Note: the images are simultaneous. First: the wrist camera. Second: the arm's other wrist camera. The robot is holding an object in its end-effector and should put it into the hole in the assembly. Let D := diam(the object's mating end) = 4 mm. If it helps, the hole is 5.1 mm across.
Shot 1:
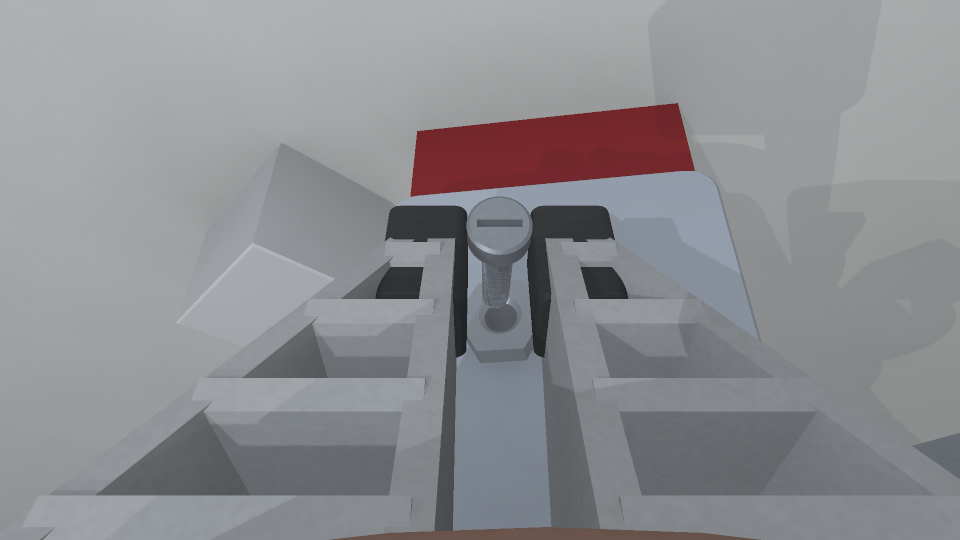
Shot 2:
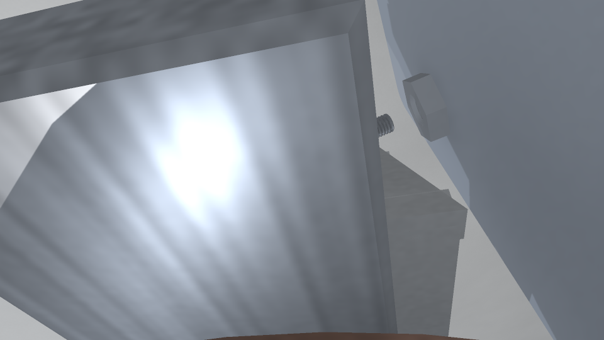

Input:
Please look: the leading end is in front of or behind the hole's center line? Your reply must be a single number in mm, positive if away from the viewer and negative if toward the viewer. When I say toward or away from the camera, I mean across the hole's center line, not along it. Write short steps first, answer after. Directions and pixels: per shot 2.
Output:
Shot 2: leading end at [389, 122], hole at [416, 110]
Shot 1: leading end at [495, 296], hole at [500, 314]
Let g be the gap along the axis, d the offset away from shot 2's camera, and s the offset downward in shot 2
s ≈ 0.2 mm
In shot 2 it looks 5.5 mm out along the axis: 0.98 g + 0.19 d = 5.5
In shot 1 it looks 2.7 mm out along the axis: 0.53 g + 0.73 d - 0.43 s = 2.7
Solving: g = 5.7 mm, d = -0.3 mm
Answer: -0.3
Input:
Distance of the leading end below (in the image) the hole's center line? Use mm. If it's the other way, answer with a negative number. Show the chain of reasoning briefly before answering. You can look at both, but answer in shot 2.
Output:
Leading end at [389, 122], hole at [416, 110]
Gap along the axis ≈ 5.7 mm
Pushed straight in, it lands at [416, 111]
Its miss has a component of 1.1 px toward the bottom of the picture
Scale that way ≈ 5.07 px/mm
Offset = 1.1 / 5.07 = 0.2 mm
Answer: 0.2
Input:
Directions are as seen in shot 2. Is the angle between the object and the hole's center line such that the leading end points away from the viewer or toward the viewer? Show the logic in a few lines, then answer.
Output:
If it were straight, the object would be seen about 83° from end-on
It's seen about 69° from end-on
Its back end leans 83 - 69 = 14° toward the viewer, so its leading end points away from the viewer
Answer: Away
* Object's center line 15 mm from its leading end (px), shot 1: [498, 251]
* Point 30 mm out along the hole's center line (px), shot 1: [467, 180]
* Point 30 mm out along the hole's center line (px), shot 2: [277, 166]
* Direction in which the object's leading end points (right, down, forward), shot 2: [0.91, -0.39, 0.12]
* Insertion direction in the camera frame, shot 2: [0.92, -0.37, -0.12]
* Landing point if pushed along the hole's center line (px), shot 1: [500, 316]
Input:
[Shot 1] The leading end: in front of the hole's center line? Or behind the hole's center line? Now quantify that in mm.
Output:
In front, 0.3 mm
